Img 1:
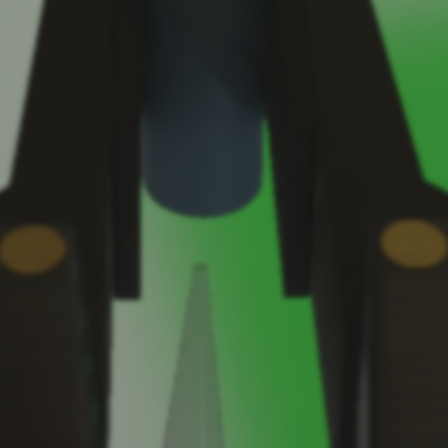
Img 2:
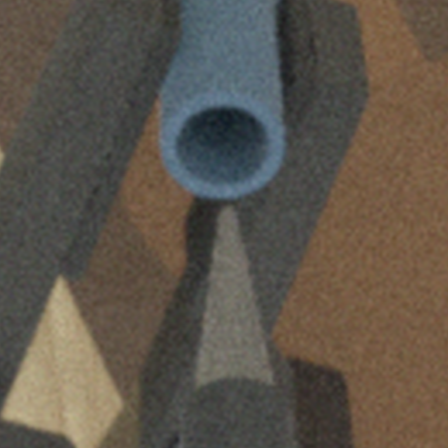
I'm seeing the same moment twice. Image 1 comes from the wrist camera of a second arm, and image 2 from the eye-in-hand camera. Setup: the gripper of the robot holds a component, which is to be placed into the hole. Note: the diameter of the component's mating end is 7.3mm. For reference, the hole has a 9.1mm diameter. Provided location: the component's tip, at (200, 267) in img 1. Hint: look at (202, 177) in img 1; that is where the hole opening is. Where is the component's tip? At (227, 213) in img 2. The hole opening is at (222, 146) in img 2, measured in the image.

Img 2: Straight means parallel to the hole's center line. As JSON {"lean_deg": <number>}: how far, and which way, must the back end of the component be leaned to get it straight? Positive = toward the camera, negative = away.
{"lean_deg": 4.3}
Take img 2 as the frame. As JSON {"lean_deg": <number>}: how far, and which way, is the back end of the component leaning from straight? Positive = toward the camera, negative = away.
{"lean_deg": -4.3}
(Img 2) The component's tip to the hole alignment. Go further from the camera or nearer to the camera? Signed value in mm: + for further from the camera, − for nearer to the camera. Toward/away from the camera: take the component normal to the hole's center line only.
0.0
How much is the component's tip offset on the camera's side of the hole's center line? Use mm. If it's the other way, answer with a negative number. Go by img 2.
0.0
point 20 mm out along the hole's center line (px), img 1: (201, 332)
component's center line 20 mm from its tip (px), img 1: (194, 423)
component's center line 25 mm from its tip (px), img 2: (234, 396)
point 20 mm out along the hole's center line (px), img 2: (228, 266)
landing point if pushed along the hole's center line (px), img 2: (224, 146)
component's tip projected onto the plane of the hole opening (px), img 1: (201, 177)
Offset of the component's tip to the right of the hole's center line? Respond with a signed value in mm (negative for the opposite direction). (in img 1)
-0.2
